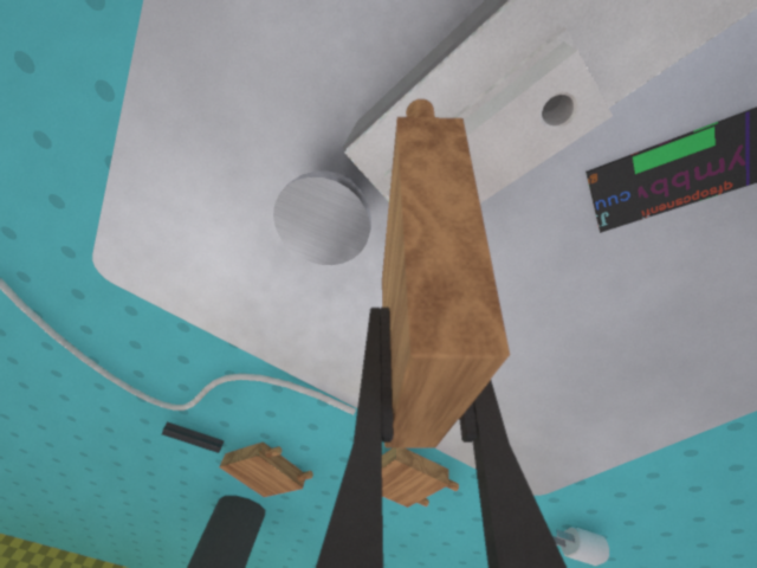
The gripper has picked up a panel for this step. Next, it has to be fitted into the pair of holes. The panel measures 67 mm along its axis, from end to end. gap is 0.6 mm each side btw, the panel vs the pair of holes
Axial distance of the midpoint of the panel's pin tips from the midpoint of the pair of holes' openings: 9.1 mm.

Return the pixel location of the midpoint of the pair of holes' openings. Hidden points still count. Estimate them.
(488,160)
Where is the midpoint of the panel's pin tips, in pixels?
(409,177)
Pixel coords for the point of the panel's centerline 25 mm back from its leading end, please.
(415,247)
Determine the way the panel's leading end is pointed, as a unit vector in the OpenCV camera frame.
[0.00, -0.85, 0.53]
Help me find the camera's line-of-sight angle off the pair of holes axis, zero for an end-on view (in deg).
21°
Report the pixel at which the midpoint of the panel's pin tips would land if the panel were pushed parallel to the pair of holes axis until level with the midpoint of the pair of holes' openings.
(412,165)
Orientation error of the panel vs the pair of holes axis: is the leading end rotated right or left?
left
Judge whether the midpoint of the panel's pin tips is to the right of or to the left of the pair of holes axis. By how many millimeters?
left, 22.1 mm
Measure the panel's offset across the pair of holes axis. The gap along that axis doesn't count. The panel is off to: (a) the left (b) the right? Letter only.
a
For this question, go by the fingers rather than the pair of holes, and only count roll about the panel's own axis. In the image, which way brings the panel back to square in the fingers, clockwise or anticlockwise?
anticlockwise
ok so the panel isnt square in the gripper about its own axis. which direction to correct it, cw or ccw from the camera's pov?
ccw
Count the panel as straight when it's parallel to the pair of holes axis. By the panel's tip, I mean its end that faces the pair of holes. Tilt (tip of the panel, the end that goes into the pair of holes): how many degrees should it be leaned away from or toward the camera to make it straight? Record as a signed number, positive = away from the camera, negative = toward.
20°
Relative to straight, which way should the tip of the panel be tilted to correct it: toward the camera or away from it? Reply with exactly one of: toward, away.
away
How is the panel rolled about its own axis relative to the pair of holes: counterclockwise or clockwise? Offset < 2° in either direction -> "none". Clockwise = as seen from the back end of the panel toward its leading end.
counterclockwise
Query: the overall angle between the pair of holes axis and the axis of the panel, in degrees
21°
